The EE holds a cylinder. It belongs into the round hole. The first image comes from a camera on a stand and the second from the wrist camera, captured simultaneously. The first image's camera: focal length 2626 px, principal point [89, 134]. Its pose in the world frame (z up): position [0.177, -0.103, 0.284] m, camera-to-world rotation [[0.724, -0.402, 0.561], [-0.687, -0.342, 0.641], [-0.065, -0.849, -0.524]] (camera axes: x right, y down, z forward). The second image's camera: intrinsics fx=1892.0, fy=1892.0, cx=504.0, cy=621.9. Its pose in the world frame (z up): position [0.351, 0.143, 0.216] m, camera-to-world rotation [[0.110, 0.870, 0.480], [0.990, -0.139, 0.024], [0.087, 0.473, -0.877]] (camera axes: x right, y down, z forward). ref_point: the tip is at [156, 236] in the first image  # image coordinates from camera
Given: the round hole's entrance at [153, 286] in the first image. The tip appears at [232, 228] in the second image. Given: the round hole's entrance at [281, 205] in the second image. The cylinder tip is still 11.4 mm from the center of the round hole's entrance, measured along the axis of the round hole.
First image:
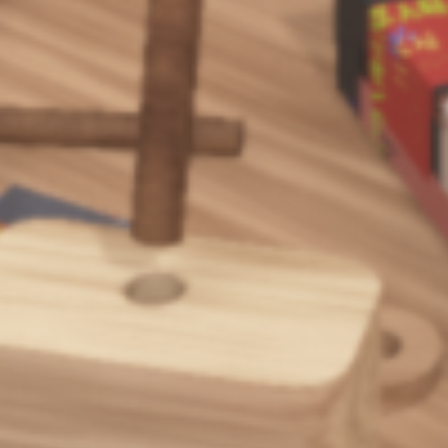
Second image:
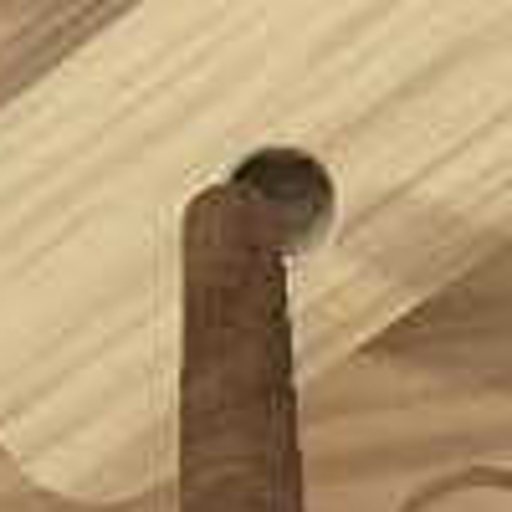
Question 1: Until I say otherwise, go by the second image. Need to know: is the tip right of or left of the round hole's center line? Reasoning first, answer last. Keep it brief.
Tip at [232, 228], round hole at [281, 205]
Gap along the axis ≈ 11.4 mm
Pushed straight in, it lands at [237, 188]
Its miss has a component of 45.2 px left
Scale that way ≈ 12.12 px/mm
Offset = 45.2 / 12.12 = 3.7 mm
So: Left
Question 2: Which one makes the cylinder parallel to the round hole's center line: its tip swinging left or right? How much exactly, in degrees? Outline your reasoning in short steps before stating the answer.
Tip at [232, 228]
30 mm back along its center line: [240, 442]
If it were straight, that would be at [213, 363]
The difference has a component of 33.7 px right
At about 15.59 px/mm, that's 33.7 / 15.59 = 2.2 mm
Its tail end leans asin(2.2 / 30) = 4° that way, so its tip points left
So: Right, 4 deg
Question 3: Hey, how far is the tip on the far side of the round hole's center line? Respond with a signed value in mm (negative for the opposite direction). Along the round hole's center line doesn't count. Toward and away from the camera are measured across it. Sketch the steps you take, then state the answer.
The second image: tip at [232, 228], round hole at [281, 205]
The first image: tip at [156, 236], round hole at [153, 286]
Let g be the gap along the axis, d the offset away from the second image's camera, and s the offset to the right in the second image
s ≈ -3.7 mm
In the second image it looks 2.1 mm out along the axis: 0.27 g + 0.96 d + 0.04 s = 2.1
In the first image it looks 7.2 mm out along the axis: 0.82 g + 0.26 d + 0.51 s = 7.2
Solving: g = 11.4 mm, d = -0.9 mm
So: -0.9
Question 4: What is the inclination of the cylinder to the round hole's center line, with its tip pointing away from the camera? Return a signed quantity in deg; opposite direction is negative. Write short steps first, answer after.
If it were straight, the cylinder would be seen about 17° from end-on
It's seen about 27° from end-on
Its tail end leans 27 - 17 = 10° away from the camera, so its tip points toward the camera
So: -10
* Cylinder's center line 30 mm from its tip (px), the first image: [172, 44]
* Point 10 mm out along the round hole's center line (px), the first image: [150, 230]
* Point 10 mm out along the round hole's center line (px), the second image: [279, 240]
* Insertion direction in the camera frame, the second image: [-0.09, -0.47, 0.88]
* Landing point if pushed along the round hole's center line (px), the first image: [160, 300]
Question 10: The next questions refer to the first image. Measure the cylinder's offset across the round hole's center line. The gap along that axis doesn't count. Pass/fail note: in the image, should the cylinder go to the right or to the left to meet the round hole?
To the left
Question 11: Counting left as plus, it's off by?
-0.9 mm
